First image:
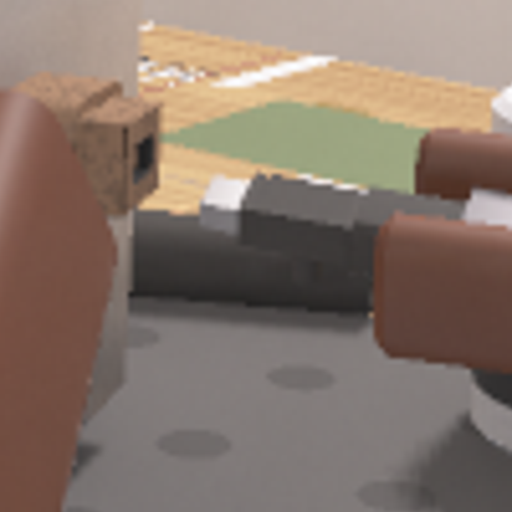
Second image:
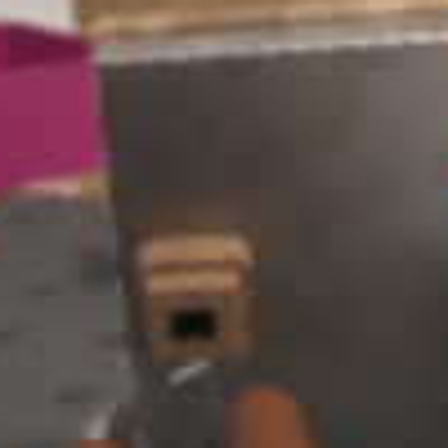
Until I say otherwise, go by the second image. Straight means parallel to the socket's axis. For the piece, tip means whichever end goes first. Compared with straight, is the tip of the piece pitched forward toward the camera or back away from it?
The tip is pitched forward toward the camera.
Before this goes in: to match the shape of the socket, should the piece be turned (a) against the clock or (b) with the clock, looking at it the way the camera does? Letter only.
b
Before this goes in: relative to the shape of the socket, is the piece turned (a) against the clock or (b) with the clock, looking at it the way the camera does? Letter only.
a
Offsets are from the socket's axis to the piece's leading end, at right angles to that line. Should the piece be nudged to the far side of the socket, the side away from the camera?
No
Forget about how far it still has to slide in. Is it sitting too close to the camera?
No
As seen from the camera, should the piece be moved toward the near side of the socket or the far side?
near
